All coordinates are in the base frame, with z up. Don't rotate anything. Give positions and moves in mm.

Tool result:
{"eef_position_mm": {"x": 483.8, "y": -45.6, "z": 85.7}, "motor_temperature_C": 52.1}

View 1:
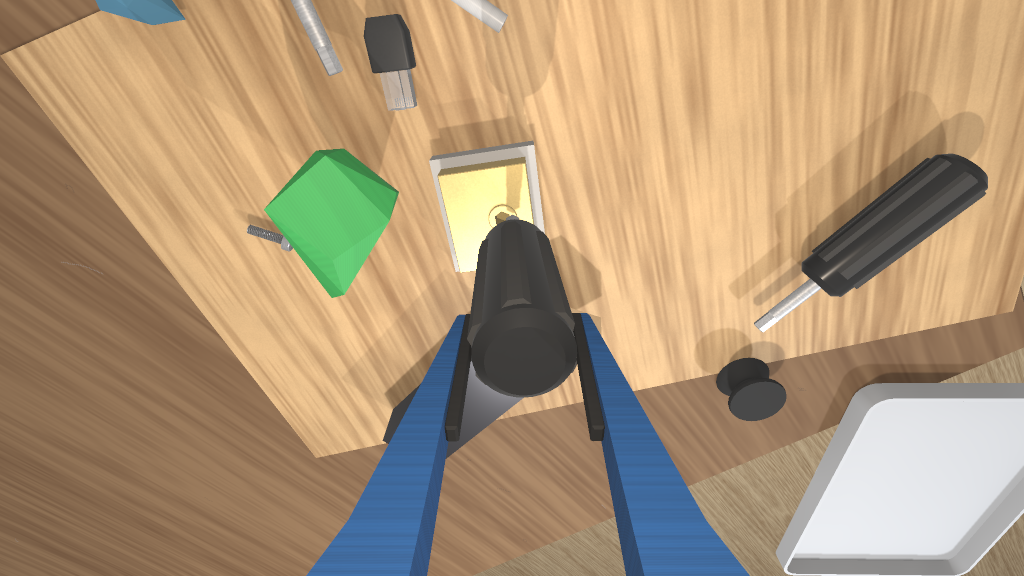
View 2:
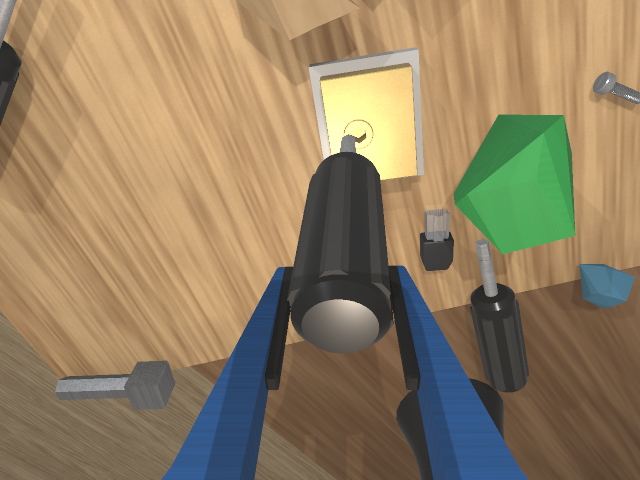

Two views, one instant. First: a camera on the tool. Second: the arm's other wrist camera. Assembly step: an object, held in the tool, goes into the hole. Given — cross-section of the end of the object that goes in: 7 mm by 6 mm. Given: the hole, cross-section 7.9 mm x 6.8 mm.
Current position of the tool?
{"x": 483.8, "y": -45.6, "z": 85.7}
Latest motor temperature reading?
52.1 C
